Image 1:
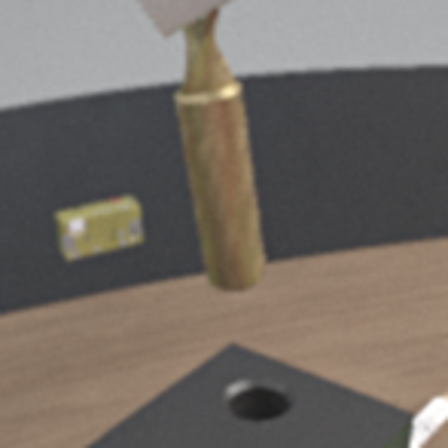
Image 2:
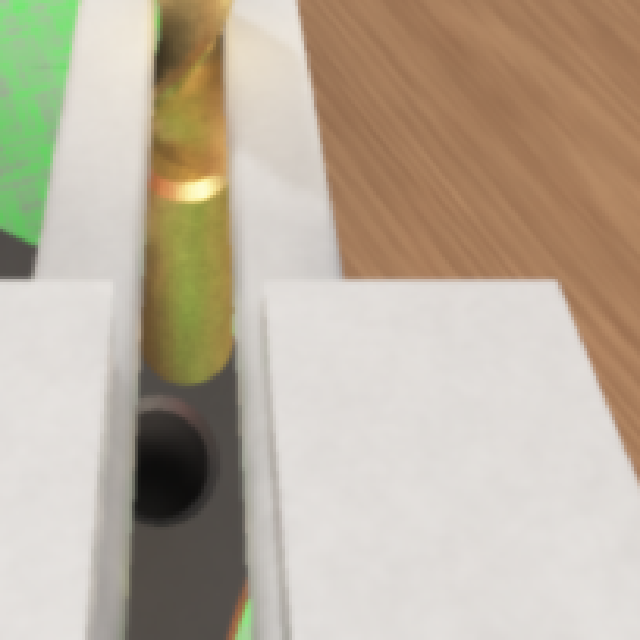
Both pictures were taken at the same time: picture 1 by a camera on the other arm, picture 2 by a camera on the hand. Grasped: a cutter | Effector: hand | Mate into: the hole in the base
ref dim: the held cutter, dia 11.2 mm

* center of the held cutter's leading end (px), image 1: [237, 279]
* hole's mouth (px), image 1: [258, 399]
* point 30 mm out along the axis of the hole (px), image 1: [256, 271]
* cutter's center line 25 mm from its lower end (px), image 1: [219, 164]
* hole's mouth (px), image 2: [159, 459]
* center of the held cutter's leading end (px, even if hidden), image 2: [186, 341]
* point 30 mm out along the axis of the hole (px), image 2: [185, 369]
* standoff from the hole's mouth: 27.7 mm
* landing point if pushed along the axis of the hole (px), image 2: [162, 426]
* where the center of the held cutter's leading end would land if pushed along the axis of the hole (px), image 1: [240, 395]

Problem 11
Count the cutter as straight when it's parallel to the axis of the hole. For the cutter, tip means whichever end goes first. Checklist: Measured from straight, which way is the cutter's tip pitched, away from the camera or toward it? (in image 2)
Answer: The tip is pitched 3° toward the camera.

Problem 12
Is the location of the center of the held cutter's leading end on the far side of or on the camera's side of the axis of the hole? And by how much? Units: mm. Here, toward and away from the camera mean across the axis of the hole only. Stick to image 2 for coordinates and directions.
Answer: far side, 4.0 mm

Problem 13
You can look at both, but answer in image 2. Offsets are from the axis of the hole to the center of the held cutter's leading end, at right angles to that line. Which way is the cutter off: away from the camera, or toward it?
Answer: away

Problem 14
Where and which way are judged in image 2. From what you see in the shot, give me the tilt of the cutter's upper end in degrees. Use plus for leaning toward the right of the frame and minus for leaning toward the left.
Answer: -8°
